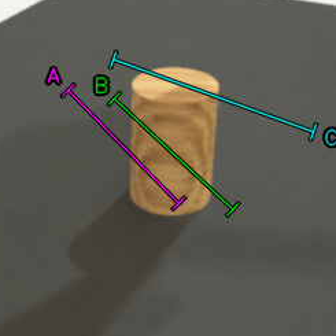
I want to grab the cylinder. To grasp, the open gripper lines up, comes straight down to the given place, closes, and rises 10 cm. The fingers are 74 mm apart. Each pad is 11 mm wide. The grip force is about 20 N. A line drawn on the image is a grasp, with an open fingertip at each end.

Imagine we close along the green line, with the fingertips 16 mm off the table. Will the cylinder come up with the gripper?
Yes.
